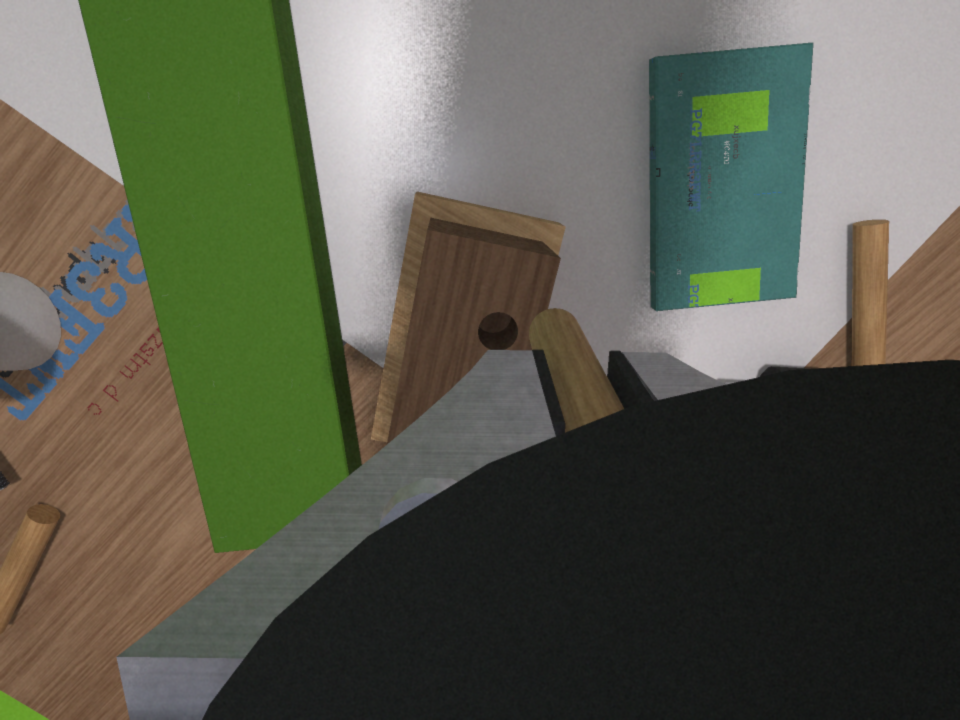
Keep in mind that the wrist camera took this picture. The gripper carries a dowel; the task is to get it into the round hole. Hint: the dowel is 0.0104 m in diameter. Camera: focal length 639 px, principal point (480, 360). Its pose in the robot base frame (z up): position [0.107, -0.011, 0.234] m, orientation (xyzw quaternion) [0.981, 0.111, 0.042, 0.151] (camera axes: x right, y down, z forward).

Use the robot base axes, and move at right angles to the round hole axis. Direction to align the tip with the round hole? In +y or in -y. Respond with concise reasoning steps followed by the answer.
Move right ≈ -8.2 mm, along [0.97, 0.23, 0.00]
Move down in the image ≈ 11.2 mm, along [0.23, -0.97, 0.00]
y: -8.2 × 0.23 + 11.2 × -0.97 = -12.7 mm
=> -y

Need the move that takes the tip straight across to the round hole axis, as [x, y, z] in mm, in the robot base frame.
[-5.4, -12.8, 0.0]

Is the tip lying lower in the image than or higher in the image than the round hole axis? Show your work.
Tip at (554, 332), round hole at (498, 331)
Gap along the axis ≈ 42.6 mm
Pushed straight in, it lands at (529, 290)
Its miss has a component of 40.7 px up in the image
Scale that way ≈ 3.62 px/mm
Offset = 40.7 / 3.62 = 11.2 mm
=> higher

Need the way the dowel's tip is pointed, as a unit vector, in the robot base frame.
[0.04, 0.03, -1.00]

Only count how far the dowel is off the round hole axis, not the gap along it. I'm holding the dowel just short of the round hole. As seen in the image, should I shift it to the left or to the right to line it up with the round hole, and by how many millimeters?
To the left, 8.2 mm

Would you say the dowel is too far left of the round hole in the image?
No

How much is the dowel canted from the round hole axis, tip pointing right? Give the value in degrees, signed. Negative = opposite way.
3

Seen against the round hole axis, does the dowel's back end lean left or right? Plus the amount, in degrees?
left, 3 degrees

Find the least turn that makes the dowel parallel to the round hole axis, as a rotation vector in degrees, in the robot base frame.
[-2, 3, 0]

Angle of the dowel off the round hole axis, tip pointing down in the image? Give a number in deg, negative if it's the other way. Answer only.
-1

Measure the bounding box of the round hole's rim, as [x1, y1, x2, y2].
[478, 312, 517, 350]

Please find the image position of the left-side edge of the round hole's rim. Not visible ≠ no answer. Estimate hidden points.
(477, 332)

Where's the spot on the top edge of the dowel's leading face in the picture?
(555, 308)

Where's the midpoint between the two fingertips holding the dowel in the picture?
(573, 383)

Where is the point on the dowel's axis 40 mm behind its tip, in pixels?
(584, 411)

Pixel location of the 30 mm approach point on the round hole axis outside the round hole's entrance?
(507, 366)

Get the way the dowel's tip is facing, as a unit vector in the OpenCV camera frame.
[0.00, -0.32, 0.95]

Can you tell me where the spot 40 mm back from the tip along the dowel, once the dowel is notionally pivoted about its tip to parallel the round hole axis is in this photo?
(598, 406)

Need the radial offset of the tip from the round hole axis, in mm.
13.9 mm
